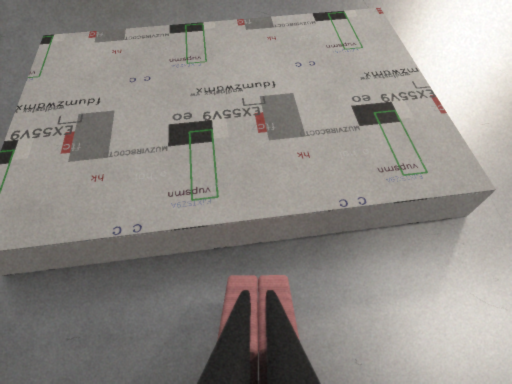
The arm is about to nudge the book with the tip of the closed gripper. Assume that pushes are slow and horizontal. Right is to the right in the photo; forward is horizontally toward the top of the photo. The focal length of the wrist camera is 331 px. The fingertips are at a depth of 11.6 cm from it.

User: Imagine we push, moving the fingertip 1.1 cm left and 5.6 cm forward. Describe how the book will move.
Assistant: It slides along with almost no turn.

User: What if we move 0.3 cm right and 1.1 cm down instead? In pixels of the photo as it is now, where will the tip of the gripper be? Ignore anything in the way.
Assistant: (267, 303)

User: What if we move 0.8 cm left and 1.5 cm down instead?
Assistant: (236, 305)
